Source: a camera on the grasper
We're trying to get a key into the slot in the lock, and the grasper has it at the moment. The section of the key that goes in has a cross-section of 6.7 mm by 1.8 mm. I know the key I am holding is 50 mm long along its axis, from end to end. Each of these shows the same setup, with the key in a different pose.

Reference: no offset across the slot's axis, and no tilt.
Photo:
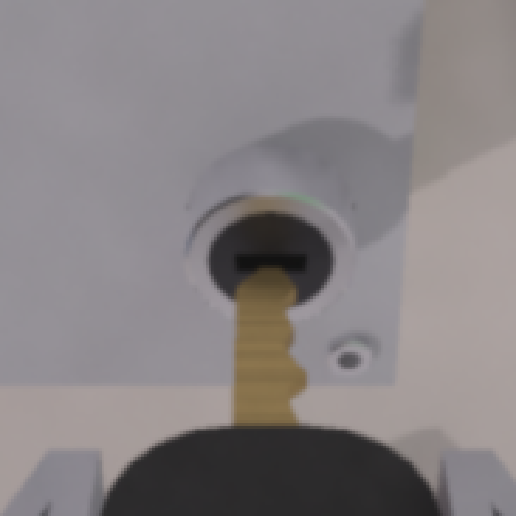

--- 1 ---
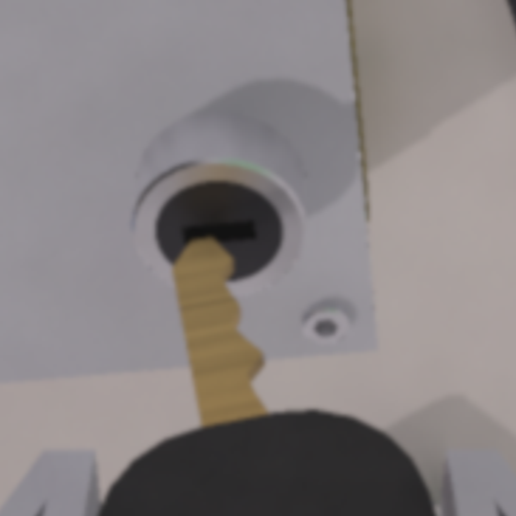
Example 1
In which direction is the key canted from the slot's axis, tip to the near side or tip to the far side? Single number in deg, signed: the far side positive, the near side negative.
-8

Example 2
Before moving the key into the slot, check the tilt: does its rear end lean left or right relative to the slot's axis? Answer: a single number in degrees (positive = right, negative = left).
11

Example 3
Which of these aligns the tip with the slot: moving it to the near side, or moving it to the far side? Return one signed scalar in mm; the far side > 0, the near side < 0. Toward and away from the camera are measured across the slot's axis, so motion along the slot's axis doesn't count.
0

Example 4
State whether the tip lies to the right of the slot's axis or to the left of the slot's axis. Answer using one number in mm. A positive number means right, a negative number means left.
-2

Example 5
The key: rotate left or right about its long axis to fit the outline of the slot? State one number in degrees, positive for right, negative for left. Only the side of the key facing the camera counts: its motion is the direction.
-2
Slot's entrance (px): (219,232)
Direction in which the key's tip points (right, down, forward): [-0.18, -0.72, 0.67]
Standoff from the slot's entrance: 2 mm

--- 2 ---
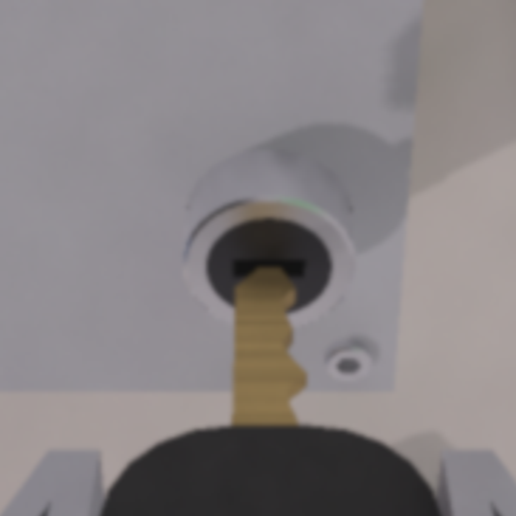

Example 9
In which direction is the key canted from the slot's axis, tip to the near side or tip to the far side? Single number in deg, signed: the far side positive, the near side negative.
0

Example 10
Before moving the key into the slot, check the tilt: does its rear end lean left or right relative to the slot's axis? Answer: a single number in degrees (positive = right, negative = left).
0

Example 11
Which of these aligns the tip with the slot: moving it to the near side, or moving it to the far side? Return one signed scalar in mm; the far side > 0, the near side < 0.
0

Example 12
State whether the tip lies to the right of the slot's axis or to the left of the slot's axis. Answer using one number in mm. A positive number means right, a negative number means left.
0

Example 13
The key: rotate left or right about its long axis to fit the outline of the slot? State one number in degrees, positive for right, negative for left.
0
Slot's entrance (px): (269,268)
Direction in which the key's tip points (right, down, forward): [0.00, -0.62, 0.78]
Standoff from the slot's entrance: 1 mm

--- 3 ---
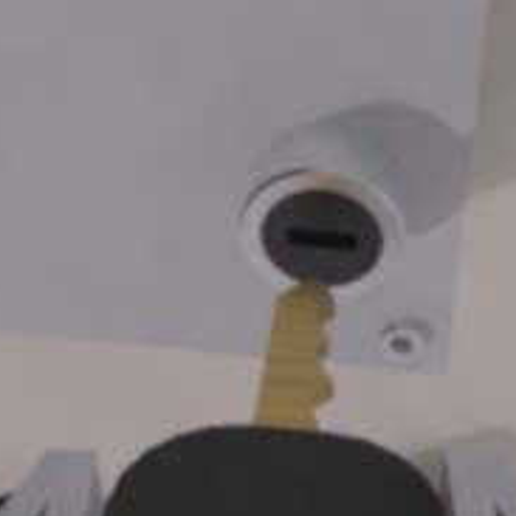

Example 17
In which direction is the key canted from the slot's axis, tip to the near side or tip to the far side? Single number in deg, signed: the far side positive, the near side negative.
3

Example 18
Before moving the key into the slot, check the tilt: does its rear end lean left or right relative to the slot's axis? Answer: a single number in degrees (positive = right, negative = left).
1

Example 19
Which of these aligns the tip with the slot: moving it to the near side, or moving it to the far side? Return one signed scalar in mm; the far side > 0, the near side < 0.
-1

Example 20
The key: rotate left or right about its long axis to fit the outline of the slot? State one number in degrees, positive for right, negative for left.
0
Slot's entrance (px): (321,239)
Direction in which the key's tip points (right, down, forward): [0.12, -0.58, 0.81]
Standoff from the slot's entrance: 6 mm

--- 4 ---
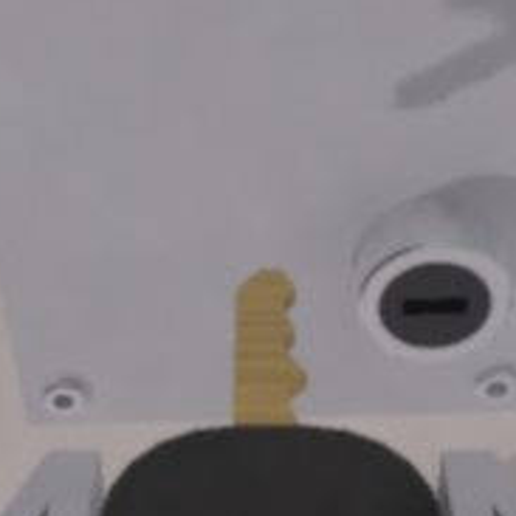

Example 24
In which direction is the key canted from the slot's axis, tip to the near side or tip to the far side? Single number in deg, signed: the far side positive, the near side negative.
0

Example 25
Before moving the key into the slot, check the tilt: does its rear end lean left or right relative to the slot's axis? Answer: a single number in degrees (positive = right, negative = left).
0

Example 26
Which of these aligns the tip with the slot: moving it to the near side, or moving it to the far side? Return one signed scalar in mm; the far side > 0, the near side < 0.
15

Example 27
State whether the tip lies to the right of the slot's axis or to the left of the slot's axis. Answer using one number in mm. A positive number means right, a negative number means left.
-17

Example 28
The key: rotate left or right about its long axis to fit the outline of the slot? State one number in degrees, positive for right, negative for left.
-2
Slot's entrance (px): (434,306)
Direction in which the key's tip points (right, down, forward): [0.00, -0.62, 0.78]
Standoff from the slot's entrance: 11 mm
